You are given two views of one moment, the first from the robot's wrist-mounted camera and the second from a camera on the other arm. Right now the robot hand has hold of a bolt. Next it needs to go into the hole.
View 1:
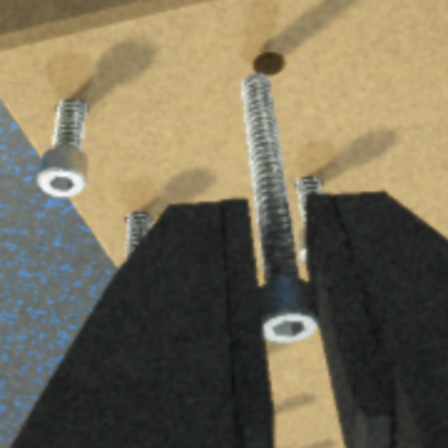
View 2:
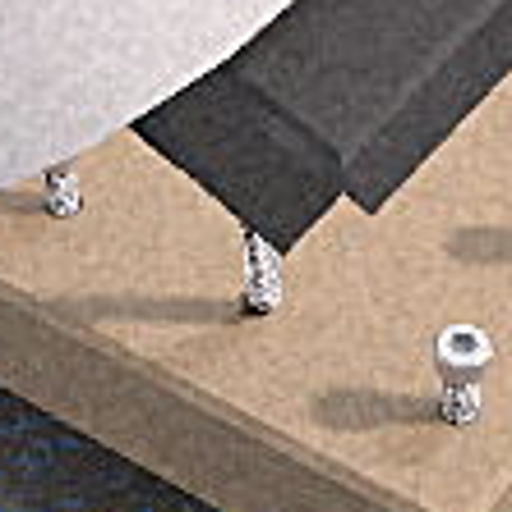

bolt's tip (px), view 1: (255, 82)
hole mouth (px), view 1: (269, 64)
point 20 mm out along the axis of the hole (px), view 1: (293, 237)
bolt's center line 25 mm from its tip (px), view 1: (288, 326)
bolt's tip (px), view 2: (264, 296)
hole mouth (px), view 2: (253, 303)
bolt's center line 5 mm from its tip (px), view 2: (261, 261)
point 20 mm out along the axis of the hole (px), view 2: (241, 154)
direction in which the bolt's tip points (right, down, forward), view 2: [0.04, 0.68, 0.73]
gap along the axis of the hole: 2.3 mm
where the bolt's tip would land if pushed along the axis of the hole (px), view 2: (266, 312)
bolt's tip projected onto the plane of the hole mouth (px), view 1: (254, 66)
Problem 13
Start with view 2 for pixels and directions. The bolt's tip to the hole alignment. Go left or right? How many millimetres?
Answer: left, 1.1 mm
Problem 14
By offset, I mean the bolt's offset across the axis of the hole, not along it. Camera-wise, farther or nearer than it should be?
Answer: Nearer
